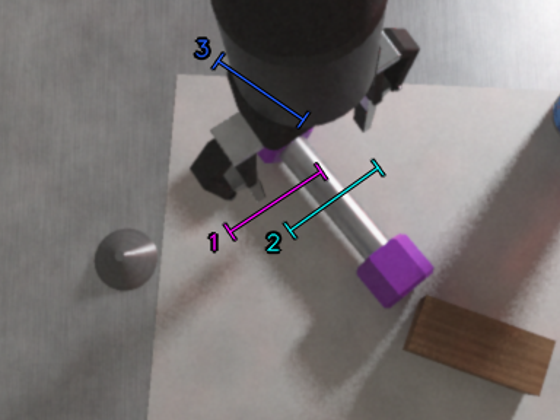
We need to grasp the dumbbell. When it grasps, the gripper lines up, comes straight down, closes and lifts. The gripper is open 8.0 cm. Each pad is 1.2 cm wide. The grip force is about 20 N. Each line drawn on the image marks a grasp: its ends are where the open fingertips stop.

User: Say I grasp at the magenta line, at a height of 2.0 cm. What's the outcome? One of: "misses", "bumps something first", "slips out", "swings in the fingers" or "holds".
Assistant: bumps something first
